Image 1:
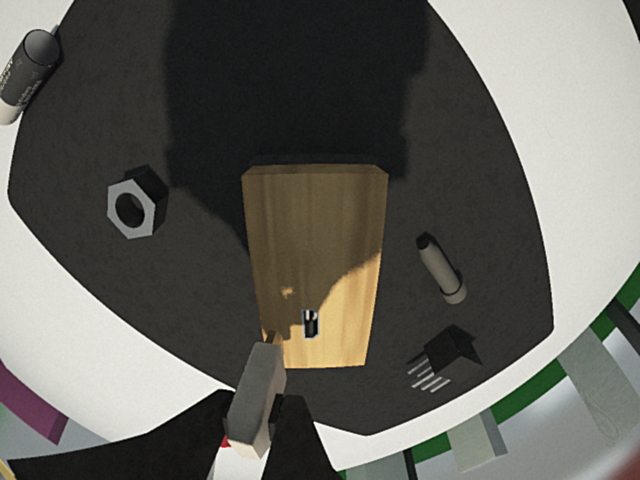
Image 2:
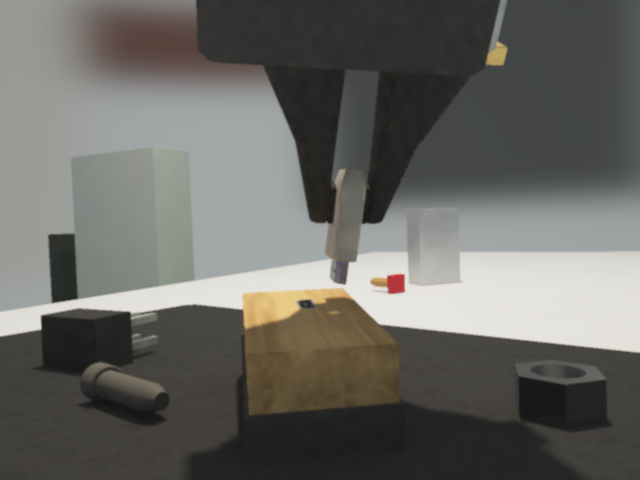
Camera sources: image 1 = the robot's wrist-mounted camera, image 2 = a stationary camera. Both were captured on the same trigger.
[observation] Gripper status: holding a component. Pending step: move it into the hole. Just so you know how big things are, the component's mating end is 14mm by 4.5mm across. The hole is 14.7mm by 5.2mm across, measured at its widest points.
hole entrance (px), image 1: x=311, y=324
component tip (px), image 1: x=277, y=343
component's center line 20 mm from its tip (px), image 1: x=263, y=387
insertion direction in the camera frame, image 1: [-0.04, -0.43, 0.90]
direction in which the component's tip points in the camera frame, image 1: [0.10, -0.43, 0.90]
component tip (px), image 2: x=337, y=281
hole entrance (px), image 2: x=306, y=304
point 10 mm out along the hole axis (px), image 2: x=305, y=278
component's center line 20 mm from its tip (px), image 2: x=343, y=229
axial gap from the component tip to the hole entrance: 7.7 mm
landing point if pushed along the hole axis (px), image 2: x=337, y=300
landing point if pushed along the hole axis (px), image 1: x=279, y=329

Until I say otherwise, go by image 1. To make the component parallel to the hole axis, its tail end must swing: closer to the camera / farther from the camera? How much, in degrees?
1° closer

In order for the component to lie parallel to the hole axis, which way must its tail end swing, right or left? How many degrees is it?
8° right

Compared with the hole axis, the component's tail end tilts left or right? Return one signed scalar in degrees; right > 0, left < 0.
-8

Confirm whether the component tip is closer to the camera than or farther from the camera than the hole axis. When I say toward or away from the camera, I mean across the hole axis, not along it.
farther

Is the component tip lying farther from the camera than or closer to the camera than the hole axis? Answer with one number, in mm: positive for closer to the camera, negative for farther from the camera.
-3.3
